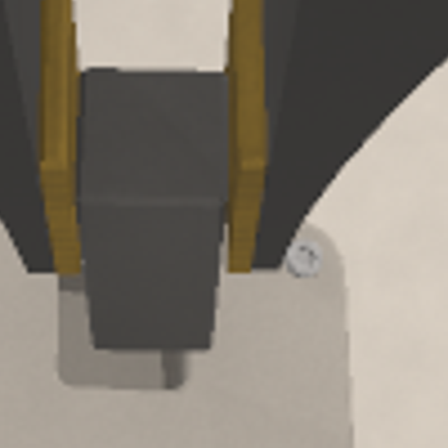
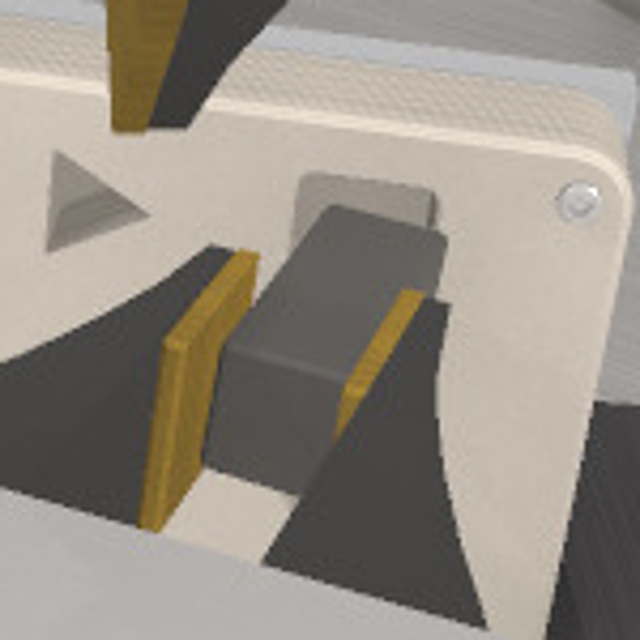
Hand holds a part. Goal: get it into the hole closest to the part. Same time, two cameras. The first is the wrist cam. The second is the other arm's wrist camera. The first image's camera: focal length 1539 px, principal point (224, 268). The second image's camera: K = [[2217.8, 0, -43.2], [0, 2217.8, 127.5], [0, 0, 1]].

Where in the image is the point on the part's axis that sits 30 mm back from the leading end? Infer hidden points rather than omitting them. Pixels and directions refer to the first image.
(152, 175)

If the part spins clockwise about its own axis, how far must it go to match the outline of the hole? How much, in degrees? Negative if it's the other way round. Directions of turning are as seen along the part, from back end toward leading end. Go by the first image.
-3

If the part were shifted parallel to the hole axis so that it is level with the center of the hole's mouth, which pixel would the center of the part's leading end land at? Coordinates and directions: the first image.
(139, 315)

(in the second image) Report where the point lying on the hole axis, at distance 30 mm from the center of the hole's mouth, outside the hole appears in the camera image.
(349, 390)

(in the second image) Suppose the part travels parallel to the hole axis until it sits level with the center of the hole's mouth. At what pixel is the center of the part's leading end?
(378, 239)

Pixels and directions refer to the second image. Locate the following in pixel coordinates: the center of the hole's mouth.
(359, 245)

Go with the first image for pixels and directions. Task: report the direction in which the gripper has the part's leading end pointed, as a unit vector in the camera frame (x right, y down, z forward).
[-0.04, 0.37, 0.93]

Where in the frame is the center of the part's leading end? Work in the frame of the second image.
(377, 272)

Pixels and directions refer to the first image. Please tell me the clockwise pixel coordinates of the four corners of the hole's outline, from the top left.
(58, 258), (185, 265), (187, 390), (57, 385)

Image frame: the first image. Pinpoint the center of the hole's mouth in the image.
(123, 324)

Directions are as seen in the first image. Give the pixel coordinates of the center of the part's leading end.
(153, 296)

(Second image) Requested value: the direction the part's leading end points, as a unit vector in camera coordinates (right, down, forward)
[0.39, -0.28, 0.88]

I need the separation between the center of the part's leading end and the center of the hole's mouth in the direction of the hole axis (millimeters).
7.6 mm

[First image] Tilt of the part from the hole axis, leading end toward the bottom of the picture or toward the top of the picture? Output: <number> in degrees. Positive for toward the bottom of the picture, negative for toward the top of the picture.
+4

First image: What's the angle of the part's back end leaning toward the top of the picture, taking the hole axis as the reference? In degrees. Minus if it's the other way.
+4

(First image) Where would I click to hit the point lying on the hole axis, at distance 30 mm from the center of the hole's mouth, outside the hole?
(184, 239)

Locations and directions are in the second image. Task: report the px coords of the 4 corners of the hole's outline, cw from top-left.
(299, 174), (439, 193), (419, 316), (282, 296)

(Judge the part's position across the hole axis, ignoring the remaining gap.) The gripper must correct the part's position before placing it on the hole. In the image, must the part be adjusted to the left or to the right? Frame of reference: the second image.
To the left
